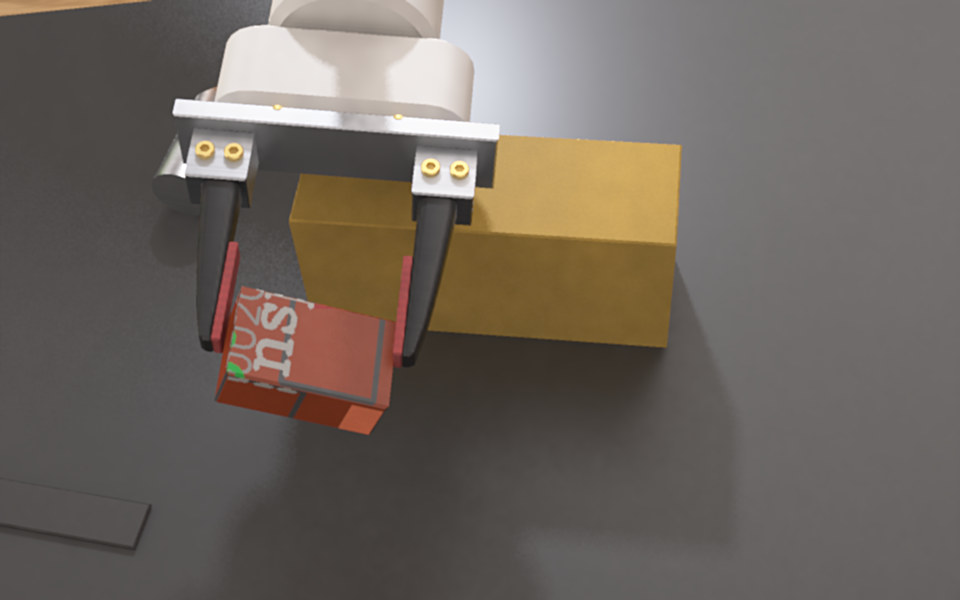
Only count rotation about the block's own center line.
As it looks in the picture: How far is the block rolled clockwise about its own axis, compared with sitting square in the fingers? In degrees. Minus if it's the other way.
+17

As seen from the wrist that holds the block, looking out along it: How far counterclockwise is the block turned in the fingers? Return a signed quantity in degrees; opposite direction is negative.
+17

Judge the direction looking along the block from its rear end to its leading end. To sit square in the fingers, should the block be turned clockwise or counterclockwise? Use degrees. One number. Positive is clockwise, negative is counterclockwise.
+17

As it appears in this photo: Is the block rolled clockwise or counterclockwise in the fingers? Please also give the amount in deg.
Clockwise, 17 deg
